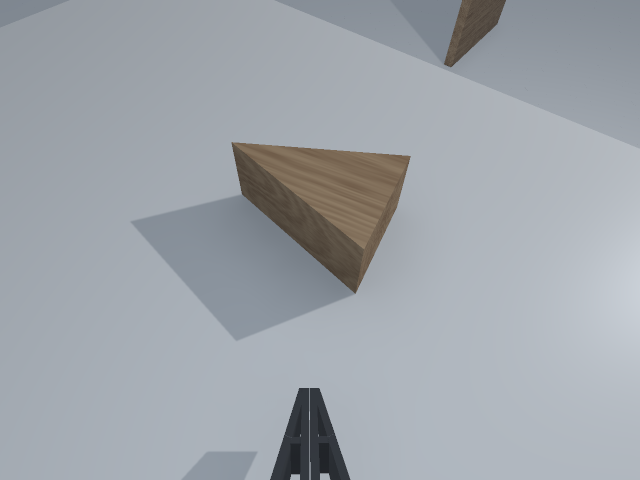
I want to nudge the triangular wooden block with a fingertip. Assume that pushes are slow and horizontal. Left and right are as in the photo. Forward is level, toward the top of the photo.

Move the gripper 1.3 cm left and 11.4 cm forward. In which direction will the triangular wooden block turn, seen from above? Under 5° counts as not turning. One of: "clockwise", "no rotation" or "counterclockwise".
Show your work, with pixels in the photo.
The push goes from (309, 399) to (287, 167).
In the photo, it goes mostly up.
The center of mass is at (331, 205).
The push's line passes left of the center of mass.
Pushing up, left of the center of mass, turns it clockwise.
Answer: clockwise

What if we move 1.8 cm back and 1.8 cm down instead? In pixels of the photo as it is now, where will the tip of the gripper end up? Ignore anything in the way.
(308, 465)
